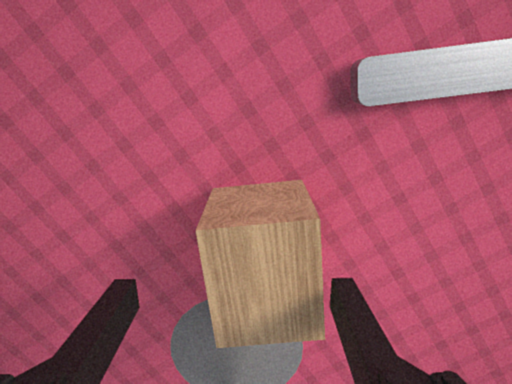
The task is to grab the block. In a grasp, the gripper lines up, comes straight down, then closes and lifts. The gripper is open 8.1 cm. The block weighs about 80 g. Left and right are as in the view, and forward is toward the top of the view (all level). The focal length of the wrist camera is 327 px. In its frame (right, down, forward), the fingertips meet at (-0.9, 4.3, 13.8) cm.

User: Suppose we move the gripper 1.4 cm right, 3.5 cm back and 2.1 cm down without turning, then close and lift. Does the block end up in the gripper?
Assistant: No

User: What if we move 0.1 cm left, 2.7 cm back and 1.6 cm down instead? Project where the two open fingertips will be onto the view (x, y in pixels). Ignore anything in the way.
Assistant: (153, 321) and (318, 320)
